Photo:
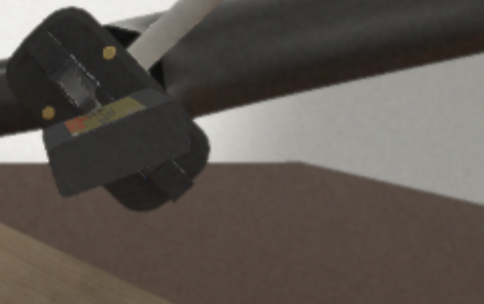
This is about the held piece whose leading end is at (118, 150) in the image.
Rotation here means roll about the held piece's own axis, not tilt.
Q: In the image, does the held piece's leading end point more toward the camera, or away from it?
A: Toward
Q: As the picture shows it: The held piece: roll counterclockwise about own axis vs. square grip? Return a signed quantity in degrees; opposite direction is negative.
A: -25
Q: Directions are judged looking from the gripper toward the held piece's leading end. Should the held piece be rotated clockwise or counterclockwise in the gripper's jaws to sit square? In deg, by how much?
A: Clockwise, 25°
